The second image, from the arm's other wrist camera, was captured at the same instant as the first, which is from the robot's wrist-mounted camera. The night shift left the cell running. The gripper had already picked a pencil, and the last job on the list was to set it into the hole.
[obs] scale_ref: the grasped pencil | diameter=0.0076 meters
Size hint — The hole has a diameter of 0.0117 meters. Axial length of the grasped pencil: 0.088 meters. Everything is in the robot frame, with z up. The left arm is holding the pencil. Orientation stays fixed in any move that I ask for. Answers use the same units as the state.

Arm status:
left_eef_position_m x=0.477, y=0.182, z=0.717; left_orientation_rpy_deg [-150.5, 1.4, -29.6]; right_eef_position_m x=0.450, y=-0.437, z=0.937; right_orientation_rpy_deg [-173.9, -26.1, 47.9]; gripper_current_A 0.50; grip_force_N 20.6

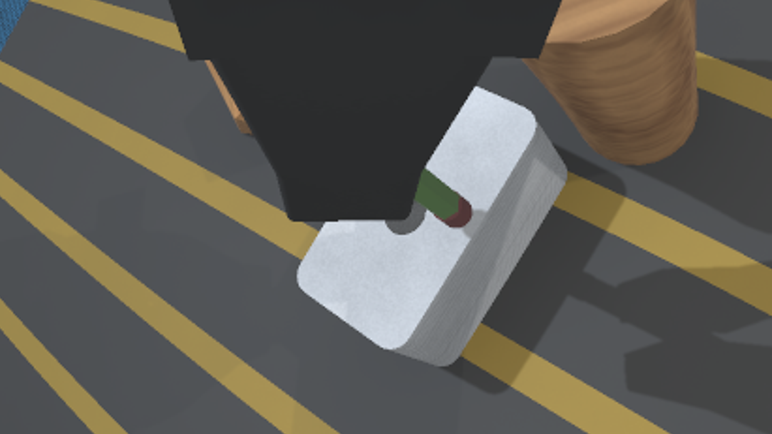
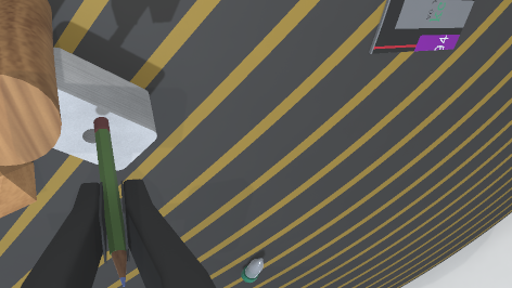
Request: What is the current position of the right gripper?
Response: x=0.450, y=-0.437, z=0.937
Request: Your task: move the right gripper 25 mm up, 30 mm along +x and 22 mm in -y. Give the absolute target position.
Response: x=0.480, y=-0.459, z=0.962
